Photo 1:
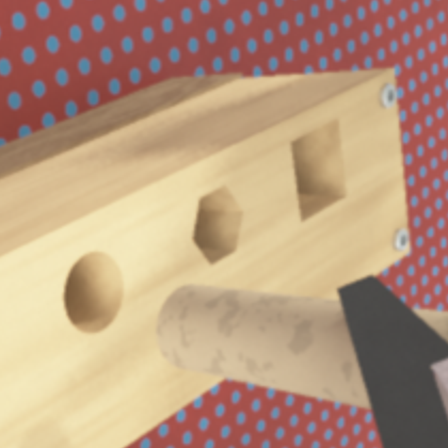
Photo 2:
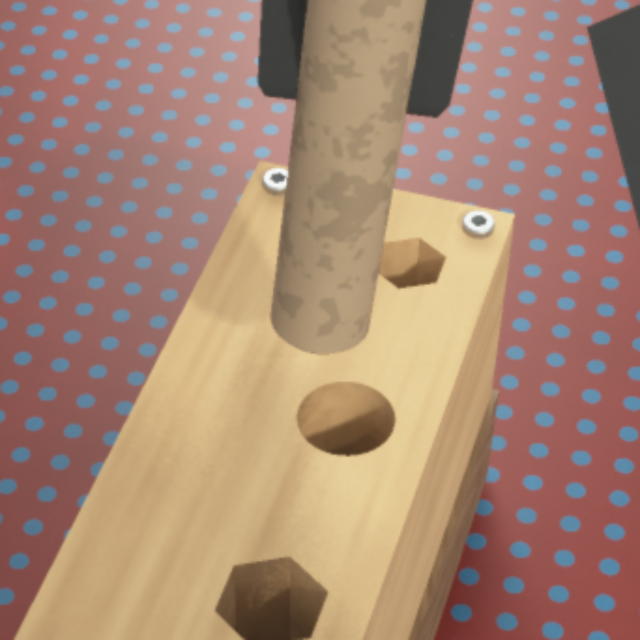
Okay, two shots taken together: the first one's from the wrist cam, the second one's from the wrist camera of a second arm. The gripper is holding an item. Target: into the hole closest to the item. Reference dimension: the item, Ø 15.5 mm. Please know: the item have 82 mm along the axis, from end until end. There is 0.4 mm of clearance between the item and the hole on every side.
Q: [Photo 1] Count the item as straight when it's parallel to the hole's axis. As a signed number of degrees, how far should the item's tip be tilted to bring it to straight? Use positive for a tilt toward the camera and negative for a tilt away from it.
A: +7°

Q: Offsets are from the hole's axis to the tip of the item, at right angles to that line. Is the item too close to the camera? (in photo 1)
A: No.

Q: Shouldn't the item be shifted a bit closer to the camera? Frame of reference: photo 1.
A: Yes

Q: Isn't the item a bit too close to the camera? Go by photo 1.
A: No

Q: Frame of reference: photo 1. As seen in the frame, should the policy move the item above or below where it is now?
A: Above
